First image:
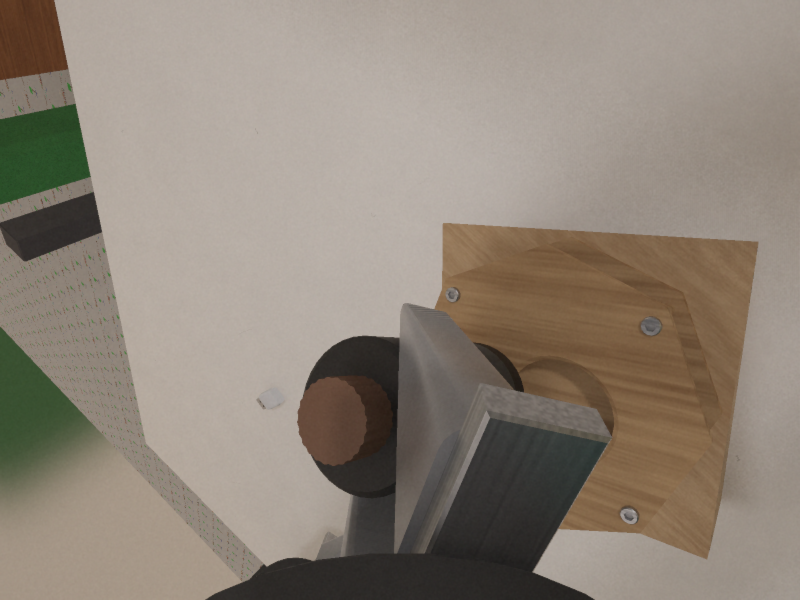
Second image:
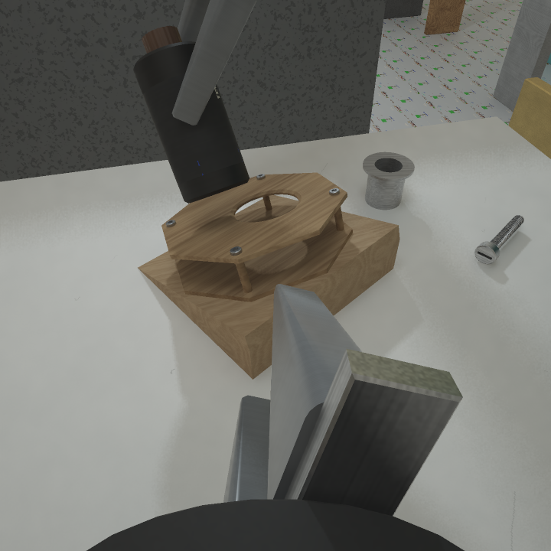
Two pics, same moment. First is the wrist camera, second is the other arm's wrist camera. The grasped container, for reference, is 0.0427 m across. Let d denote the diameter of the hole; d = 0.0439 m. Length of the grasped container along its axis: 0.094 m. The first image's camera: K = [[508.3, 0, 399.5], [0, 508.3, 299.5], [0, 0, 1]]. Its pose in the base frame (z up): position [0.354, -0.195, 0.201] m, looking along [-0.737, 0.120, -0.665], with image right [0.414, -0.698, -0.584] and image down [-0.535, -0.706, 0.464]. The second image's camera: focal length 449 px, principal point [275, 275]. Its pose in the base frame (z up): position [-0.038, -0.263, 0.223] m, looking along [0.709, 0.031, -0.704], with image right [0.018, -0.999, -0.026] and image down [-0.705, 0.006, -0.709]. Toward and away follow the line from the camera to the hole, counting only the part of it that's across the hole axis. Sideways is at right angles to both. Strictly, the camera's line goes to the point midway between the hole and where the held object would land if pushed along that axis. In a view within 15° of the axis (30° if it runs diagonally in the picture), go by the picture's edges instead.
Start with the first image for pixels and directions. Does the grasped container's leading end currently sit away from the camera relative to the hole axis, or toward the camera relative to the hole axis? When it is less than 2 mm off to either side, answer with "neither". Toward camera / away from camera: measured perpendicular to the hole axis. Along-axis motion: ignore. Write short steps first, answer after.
The first image: leading end at [473, 395], hole at [556, 412]
The second image: leading end at [218, 192], hole at [265, 204]
Let g be the gap along the axis, d the offset away from the first image's camera, and s the offset downward in the first image
s ≈ -25.2 mm
In the first image it looks 18.3 mm out along the axis: 0.53 g + 0.85 d + 0.09 s = 18.3
In the second image it looks 14.3 mm out along the axis: 0.92 g - 0.38 d - 0.05 s = 14.3
Solving: g = 19.2 mm, d = 12.2 mm
=> Away
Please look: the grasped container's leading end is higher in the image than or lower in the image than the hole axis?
Higher
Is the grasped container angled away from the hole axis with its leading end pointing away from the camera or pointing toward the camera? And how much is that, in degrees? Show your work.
Leading end at [473, 395]
50 mm back along its center line: [415, 405]
If it were straight, that would be at [397, 447]
The difference has a component of 33.2 px toward the camera
At about 2.21 px/mm, that's 33.2 / 2.21 = 15.0 mm
Its rear end leans asin(15.0 / 50) = 17° that way, so its leading end points away from the camera
=> 17 degrees away
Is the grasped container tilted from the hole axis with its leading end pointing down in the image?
Yes
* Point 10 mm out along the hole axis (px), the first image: [546, 422]
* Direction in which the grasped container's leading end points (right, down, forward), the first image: [0.50, 0.10, 0.86]
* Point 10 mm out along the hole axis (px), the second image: [262, 190]
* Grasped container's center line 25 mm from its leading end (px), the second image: [203, 153]
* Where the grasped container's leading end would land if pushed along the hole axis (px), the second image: [226, 220]
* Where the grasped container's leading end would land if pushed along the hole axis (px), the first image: [496, 380]
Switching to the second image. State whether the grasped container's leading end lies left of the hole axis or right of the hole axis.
Left
